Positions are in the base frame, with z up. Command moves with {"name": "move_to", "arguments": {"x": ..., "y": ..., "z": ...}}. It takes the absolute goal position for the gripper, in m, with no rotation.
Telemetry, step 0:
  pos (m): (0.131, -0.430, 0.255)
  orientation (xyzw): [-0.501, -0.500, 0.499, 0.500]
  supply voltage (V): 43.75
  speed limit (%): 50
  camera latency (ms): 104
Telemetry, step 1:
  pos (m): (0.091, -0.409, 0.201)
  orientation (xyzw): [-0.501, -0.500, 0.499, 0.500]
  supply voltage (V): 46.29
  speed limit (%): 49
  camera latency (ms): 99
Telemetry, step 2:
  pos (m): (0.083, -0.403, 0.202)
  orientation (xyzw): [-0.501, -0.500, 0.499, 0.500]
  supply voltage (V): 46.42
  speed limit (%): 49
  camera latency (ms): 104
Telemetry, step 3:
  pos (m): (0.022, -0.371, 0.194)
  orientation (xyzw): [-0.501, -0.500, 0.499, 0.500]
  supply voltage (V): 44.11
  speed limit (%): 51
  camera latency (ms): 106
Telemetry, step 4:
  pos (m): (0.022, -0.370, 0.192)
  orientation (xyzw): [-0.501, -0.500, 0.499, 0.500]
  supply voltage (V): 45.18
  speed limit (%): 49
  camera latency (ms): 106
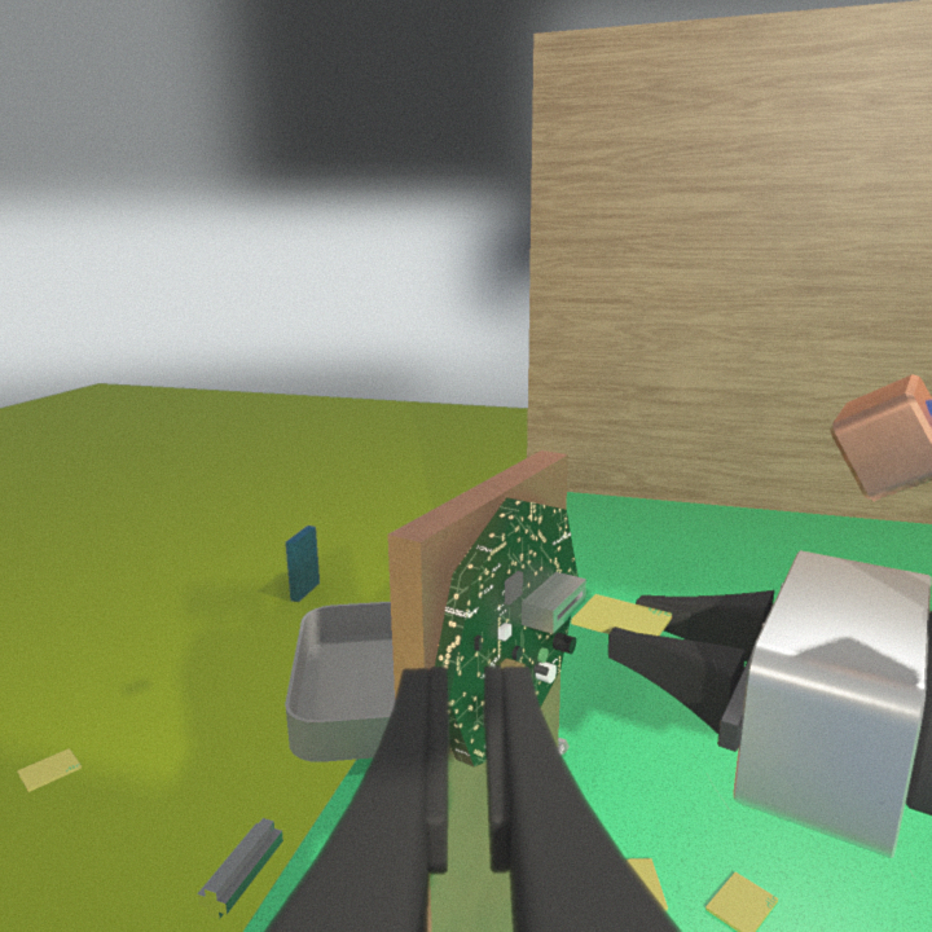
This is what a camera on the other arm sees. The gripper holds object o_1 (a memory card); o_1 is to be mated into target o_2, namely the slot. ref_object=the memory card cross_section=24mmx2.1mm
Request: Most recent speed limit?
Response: 49%
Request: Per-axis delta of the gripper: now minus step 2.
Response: (-0.061, 0.033, -0.010)
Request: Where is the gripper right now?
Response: (0.022, -0.370, 0.192)
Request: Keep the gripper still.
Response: {"name": "move_to", "arguments": {"x": 0.022, "y": -0.370, "z": 0.192}}
